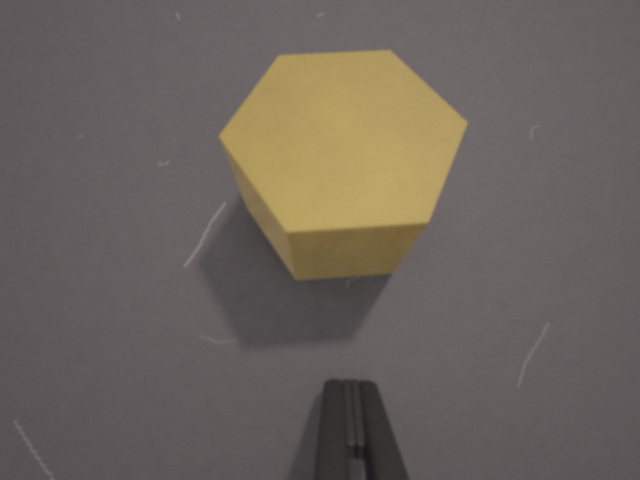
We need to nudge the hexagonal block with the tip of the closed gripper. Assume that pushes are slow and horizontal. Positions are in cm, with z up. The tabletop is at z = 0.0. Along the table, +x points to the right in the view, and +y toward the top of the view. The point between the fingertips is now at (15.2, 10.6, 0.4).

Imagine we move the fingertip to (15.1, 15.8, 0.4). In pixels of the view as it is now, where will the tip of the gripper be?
(342, 228)

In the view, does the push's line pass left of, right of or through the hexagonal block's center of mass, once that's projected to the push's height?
Through it

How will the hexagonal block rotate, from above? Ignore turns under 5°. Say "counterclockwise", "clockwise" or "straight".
straight
